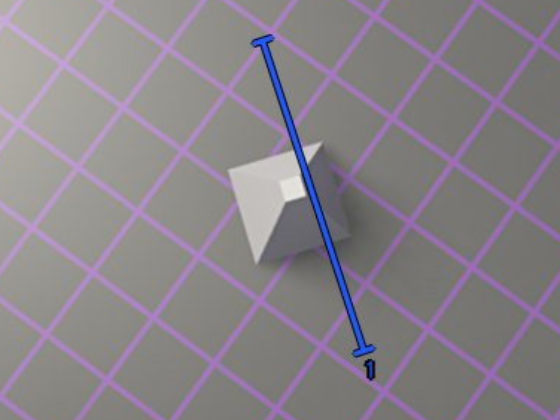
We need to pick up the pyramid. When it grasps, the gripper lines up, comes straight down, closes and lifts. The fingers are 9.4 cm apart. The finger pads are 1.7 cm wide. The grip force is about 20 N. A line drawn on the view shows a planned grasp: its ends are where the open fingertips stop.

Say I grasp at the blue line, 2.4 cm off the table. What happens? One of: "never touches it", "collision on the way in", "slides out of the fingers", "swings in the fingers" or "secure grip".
secure grip
